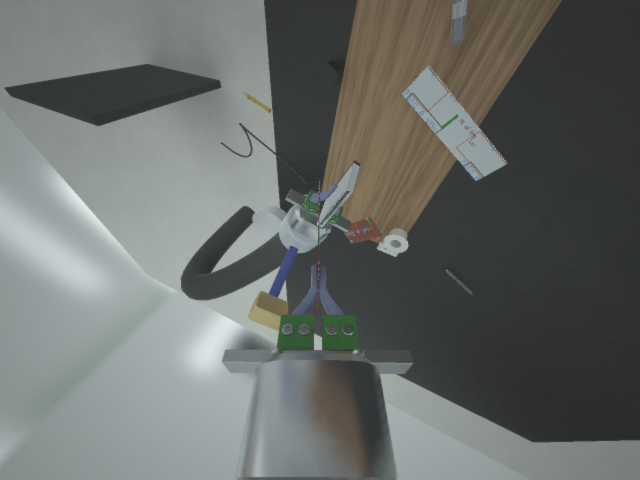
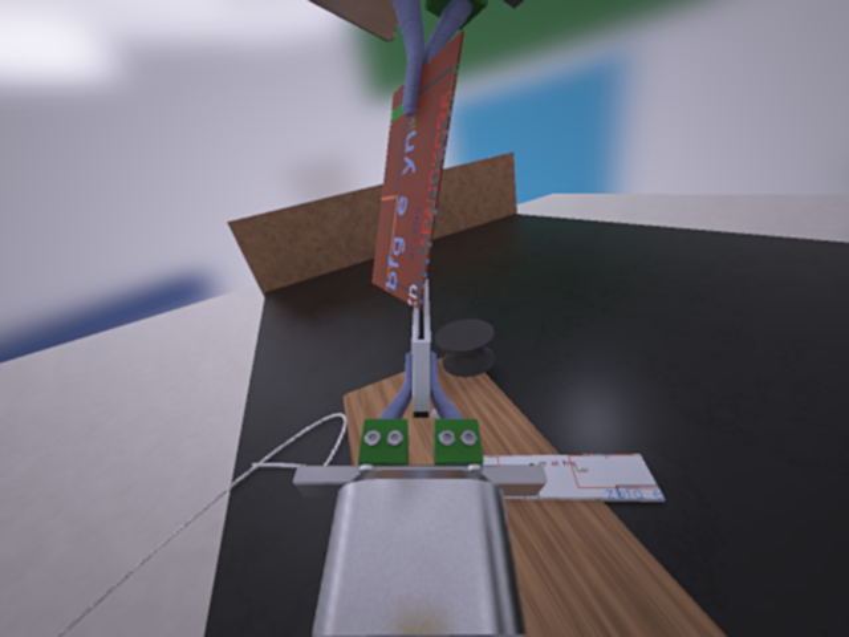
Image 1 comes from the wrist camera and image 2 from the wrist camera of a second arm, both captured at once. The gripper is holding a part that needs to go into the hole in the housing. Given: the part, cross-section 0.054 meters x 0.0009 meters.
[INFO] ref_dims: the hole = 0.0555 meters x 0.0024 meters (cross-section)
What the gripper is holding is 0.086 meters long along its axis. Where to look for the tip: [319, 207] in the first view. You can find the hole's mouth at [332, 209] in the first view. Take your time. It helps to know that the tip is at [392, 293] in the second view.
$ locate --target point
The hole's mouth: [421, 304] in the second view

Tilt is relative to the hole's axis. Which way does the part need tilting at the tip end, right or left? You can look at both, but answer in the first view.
Right
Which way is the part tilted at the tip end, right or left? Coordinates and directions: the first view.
Left
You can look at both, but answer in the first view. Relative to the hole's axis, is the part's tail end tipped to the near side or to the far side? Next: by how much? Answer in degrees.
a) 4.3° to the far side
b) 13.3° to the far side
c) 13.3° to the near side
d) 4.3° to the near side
c
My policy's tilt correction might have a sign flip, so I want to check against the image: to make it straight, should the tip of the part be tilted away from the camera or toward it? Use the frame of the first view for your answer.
The tip should be tilted toward the camera.
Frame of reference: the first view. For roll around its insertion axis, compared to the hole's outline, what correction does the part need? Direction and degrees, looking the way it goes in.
Clockwise 26.4°
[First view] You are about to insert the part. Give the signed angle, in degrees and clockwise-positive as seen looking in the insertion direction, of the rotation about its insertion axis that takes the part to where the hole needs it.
+26.4°
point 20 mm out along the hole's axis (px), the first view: [327, 225]
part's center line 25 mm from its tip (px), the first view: [318, 225]
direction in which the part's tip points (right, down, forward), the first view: [0.00, -0.68, 0.73]
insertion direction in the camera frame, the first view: [0.26, -0.77, 0.58]
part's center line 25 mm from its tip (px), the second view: [400, 235]
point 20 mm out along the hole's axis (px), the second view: [421, 262]
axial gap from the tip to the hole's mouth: 6 mm
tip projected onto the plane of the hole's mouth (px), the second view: [393, 305]
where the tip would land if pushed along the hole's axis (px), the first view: [320, 203]
